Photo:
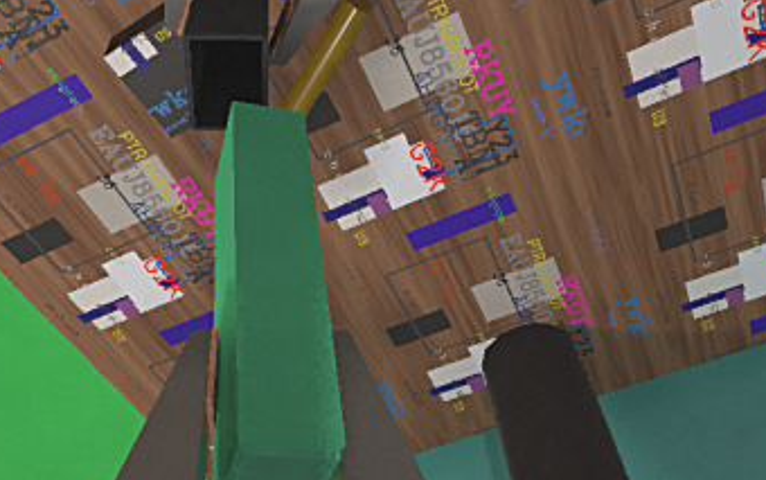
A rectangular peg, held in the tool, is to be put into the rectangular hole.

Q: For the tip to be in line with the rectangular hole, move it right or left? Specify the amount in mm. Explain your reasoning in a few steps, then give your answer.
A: Tip at (258, 145), rectangular hole at (227, 85)
Gap along the axis ≈ 12.3 mm
Pushed straight in, it lands at (259, 115)
Its miss has a component of 33.2 px right
Scale that way ≈ 4.48 px/mm
Offset = 33.2 / 4.48 = 7.4 mm
Final answer: Left, 7.4 mm
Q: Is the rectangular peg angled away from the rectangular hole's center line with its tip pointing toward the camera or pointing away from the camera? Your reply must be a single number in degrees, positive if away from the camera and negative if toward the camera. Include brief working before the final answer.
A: If it were straight, the rectangular peg would be seen about 33° from end-on
It's seen about 36° from end-on
Its tail end leans 36 - 33 = 3° away from the camera, so its tip points toward the camera
Final answer: -3
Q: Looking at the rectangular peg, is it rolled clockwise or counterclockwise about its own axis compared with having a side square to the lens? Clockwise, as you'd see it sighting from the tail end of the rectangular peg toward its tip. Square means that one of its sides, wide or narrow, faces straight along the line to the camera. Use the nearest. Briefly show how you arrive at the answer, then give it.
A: Across its tip, its midline runs from (227, 140) to (288, 149)
Square to the camera, that would run from (227, 146) to (289, 143)
So it's rolled about 14° clockwise
Final answer: Clockwise
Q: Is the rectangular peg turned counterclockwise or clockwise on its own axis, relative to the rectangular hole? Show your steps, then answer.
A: Across its tip, its midline runs from (227, 140) to (288, 149)
Matched to the rectangular hole, that would run from (227, 145) to (289, 144)
So it's rolled about 12° clockwise
Final answer: Clockwise
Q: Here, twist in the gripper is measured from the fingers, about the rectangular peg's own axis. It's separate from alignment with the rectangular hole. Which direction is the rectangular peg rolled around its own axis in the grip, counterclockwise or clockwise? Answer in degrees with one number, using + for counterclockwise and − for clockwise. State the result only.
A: -12
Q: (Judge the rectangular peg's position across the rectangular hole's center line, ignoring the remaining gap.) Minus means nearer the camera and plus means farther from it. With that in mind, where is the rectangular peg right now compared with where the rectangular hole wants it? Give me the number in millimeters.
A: +7.1 mm
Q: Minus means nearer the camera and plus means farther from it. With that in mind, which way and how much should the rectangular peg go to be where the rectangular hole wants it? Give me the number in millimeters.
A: -7.1 mm
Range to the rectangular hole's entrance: 18.4 cm
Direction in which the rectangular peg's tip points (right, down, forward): [-0.06, -0.71, 0.70]
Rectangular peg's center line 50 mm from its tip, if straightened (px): (254, 306)
